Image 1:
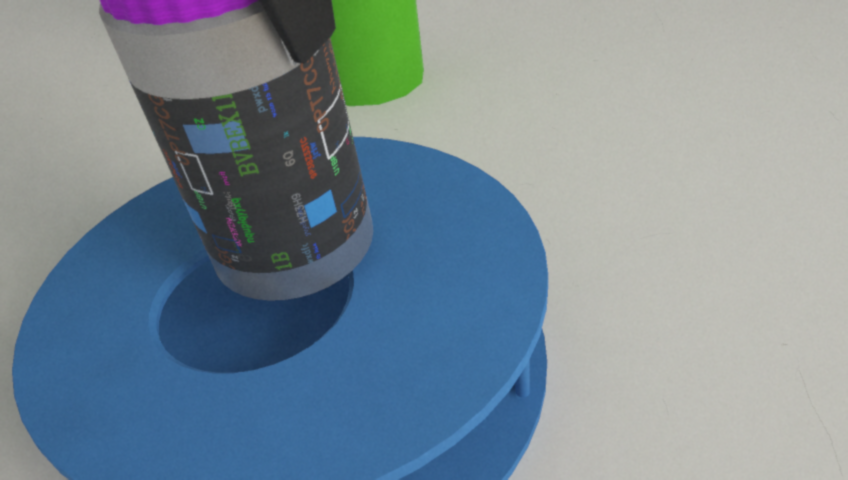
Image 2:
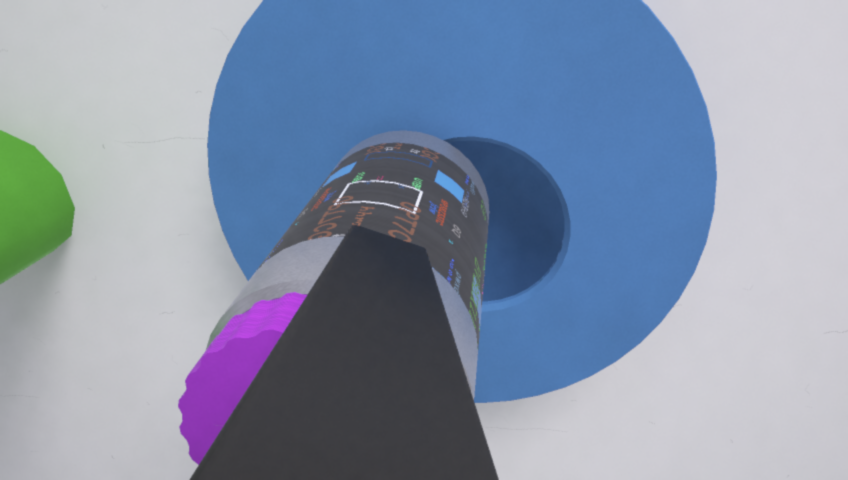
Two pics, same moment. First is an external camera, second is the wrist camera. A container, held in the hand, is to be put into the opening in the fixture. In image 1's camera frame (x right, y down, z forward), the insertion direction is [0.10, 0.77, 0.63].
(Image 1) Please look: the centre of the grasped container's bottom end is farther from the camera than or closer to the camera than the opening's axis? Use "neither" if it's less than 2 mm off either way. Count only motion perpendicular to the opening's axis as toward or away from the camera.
Farther
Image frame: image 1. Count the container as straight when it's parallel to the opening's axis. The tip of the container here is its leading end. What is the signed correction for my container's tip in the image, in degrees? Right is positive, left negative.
-2.5°
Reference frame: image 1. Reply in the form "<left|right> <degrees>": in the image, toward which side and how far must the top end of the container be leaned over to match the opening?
right 2.5
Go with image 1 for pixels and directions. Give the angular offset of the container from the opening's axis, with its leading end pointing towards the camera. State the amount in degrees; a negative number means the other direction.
-2.6
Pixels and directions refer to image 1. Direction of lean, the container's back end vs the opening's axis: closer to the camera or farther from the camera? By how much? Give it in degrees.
2.6 degrees closer
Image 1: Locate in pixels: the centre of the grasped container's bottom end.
[294, 244]
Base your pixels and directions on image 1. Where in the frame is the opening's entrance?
[252, 293]
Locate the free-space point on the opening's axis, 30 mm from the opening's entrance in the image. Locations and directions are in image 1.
[229, 226]
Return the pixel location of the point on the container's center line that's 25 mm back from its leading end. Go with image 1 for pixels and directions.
[277, 191]
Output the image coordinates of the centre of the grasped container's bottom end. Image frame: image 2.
[408, 207]
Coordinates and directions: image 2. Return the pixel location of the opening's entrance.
[471, 230]
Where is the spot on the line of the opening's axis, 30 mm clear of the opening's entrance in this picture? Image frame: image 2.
[460, 269]
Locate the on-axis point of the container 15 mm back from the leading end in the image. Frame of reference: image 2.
[401, 225]
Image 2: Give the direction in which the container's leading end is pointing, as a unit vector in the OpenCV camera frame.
[0.12, -0.46, 0.88]
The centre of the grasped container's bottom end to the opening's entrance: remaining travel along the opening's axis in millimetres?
3.6 mm
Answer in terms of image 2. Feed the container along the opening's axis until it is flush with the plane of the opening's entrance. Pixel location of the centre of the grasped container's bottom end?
[410, 203]
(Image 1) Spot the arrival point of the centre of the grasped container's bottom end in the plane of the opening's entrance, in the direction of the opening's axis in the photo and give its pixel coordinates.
[296, 251]
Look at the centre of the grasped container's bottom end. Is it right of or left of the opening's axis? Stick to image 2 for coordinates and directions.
Left
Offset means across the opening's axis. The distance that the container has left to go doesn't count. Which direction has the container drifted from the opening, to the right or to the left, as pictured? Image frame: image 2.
It has drifted to the left.
